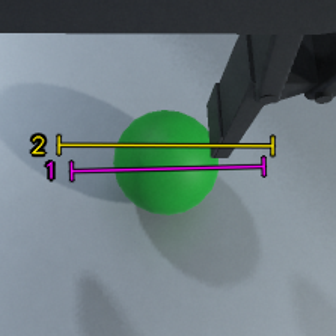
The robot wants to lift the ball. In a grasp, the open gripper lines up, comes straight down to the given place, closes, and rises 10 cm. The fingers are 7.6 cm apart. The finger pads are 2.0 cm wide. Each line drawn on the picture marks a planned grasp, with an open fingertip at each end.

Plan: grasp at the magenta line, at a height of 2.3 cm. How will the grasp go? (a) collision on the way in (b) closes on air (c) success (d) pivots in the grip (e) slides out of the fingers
c
